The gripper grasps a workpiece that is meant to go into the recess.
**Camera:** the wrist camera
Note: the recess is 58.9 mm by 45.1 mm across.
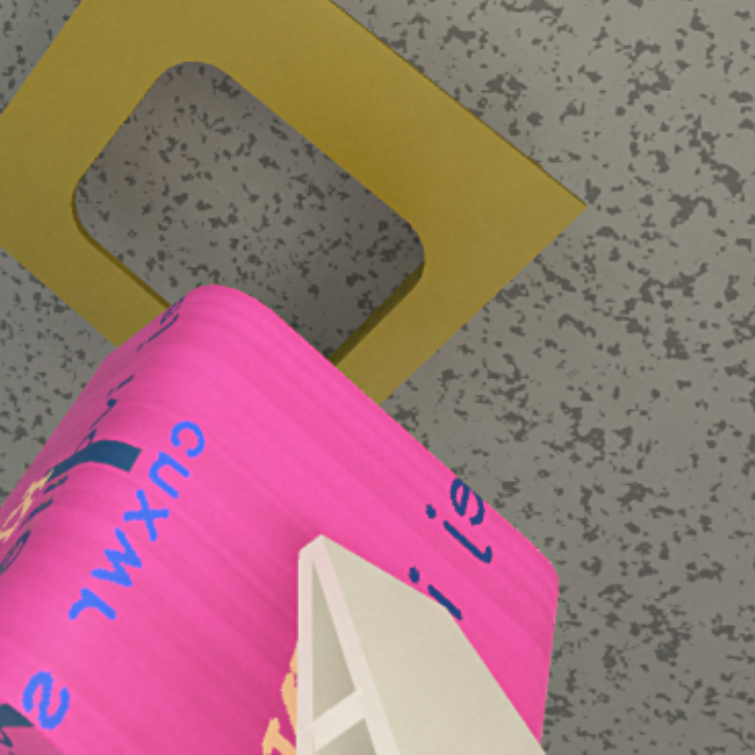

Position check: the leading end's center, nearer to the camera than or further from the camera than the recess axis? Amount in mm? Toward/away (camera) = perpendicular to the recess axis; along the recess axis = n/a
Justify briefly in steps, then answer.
Leading end at (302, 468), recess at (238, 232)
Gap along the axis ≈ 40.6 mm
Pushed straight in, it lands at (331, 307)
Its miss has a component of 38.5 px further from the camera
Scale that way ≈ 4.92 px/mm
Offset = 38.5 / 4.92 = 7.8 mm
=> 7.8 mm further
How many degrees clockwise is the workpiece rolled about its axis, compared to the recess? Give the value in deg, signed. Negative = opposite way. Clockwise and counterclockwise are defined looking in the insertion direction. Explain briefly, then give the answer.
Across its leading end, its midline runs from (145, 325) to (463, 613)
Matched to the recess, that would run from (140, 329) to (471, 612)
So it's rolled about 3° clockwise
=> 3
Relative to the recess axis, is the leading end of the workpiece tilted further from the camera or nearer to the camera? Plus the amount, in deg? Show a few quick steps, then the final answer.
If it were straight, the workpiece would be seen about 40° from end-on
It's seen about 62° from end-on
Its rear end leans 62 - 40 = 22° further from the camera, so its leading end points nearer to the camera
=> 22° nearer
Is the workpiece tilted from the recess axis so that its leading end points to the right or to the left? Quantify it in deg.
9° right
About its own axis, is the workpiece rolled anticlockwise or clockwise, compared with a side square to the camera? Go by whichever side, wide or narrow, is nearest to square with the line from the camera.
clockwise
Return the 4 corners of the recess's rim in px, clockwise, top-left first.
(186, 40), (447, 254), (288, 413), (53, 212)
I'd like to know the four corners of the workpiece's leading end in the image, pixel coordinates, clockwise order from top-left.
(85, 372), (222, 265), (591, 595), (365, 627)
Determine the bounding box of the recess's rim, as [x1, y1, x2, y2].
[53, 40, 447, 413]
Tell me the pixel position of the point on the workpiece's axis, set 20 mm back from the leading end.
(239, 625)
